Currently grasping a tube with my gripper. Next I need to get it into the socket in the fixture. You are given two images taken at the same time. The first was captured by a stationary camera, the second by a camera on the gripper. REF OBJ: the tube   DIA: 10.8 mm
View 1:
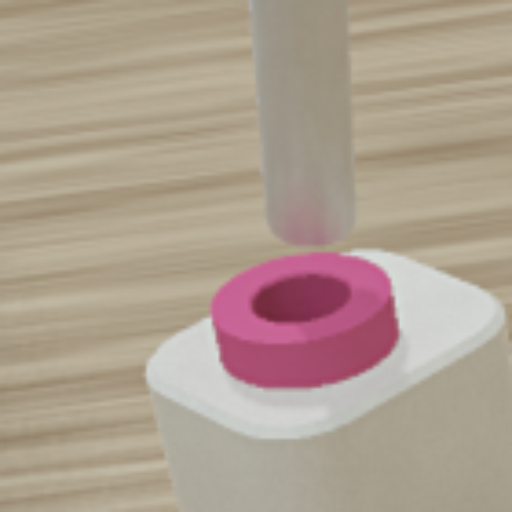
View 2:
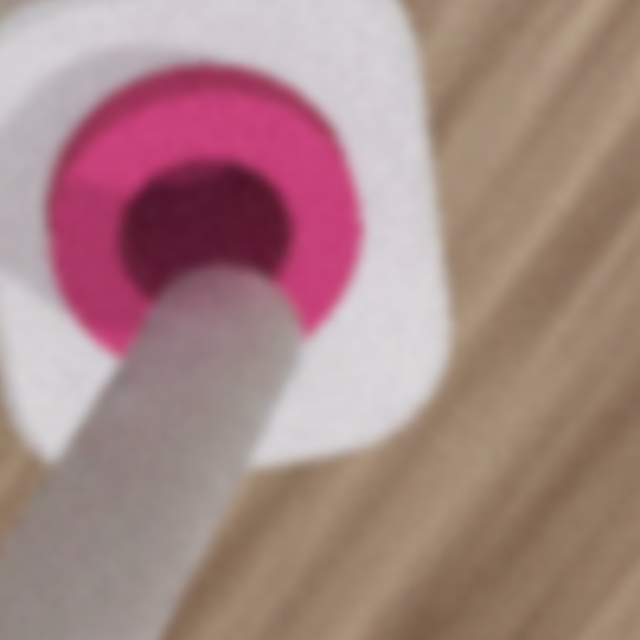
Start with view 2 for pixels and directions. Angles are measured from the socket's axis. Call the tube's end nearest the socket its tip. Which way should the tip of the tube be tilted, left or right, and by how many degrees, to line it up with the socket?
Left, 16 degrees
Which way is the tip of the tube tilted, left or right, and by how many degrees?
Right, 16 degrees
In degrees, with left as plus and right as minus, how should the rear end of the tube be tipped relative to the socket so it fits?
-16°
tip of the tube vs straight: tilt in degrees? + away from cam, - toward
+6°
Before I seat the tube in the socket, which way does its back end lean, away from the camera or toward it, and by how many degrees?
Toward the camera, by 6 degrees.
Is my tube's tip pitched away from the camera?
Yes.
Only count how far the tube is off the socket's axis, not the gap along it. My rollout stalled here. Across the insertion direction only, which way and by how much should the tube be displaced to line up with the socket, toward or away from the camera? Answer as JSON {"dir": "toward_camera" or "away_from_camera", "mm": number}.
{"dir": "toward_camera", "mm": 4}
